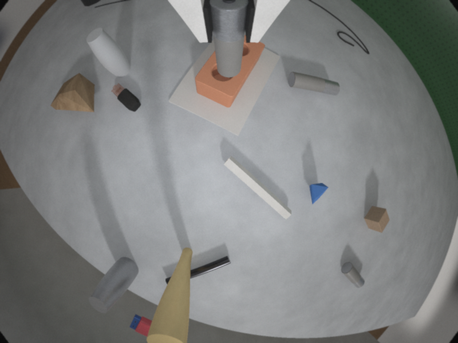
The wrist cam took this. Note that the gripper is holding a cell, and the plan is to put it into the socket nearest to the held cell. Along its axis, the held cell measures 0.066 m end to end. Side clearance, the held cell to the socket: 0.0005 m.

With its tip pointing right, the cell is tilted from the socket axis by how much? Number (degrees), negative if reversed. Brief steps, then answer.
Tip at [229, 68]
50 mm back along its center line: [229, 21]
If it were straight, that would be at [239, 21]
The difference has a component of 10.3 px left
At about 1.87 px/mm, that's 10.3 / 1.87 = 5.5 mm
Its top leans asin(5.5 / 50) = 6° that way, so its tip points right
So: 6
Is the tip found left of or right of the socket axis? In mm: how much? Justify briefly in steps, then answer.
Tip at [229, 68], socket at [222, 71]
Gap along the axis ≈ 18.4 mm
Pushed straight in, it lands at [226, 79]
Its miss has a component of 5.1 px right
Scale that way ≈ 1.14 px/mm
Offset = 5.1 / 1.14 = 4.5 mm
So: 4.5 mm right
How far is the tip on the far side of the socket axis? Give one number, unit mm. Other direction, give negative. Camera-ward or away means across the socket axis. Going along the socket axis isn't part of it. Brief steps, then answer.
Tip at [229, 68], socket at [222, 71]
Gap along the axis ≈ 18.4 mm
Pushed straight in, it lands at [226, 79]
Its miss has a component of 7.4 px toward the camera
Scale that way ≈ 0.92 px/mm
Offset = 7.4 / 0.92 = 8.0 mm
So: -8.0
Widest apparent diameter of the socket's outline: 22 px
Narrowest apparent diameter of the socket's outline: 17 px
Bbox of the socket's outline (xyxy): [212, 63, 233, 80]
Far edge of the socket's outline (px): [224, 63]
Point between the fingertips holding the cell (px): [228, 32]
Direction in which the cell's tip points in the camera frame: [0.00, 0.00, 1.00]
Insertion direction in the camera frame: [-0.11, 0.00, 0.99]
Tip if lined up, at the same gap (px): [224, 59]
